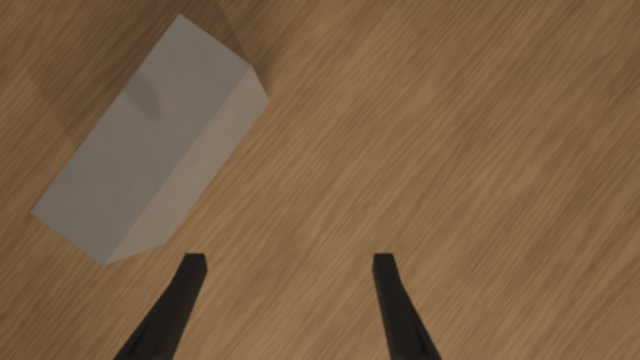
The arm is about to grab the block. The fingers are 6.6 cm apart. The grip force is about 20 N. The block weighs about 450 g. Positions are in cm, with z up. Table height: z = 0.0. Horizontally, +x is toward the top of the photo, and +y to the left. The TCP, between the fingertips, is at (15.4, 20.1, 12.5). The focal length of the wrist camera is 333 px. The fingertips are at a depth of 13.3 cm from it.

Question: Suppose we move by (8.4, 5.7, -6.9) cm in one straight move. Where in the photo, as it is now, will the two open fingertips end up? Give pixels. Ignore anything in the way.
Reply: (151, 99) and (259, 99)

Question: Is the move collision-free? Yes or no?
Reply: No

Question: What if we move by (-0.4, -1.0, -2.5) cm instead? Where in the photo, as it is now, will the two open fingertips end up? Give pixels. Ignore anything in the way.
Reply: (244, 259) and (383, 259)

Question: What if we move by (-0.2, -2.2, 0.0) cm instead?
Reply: (262, 266) and (427, 266)

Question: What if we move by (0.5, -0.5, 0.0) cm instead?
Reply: (219, 248) and (384, 248)

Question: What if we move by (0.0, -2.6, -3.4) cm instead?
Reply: (281, 247) and (412, 247)

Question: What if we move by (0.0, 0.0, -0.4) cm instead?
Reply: (210, 259) and (371, 259)

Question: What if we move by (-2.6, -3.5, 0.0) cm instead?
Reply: (295, 326) and (460, 326)

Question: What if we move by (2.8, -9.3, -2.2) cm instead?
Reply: (421, 191) and (559, 192)

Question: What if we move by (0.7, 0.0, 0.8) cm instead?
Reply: (200, 248) and (376, 248)
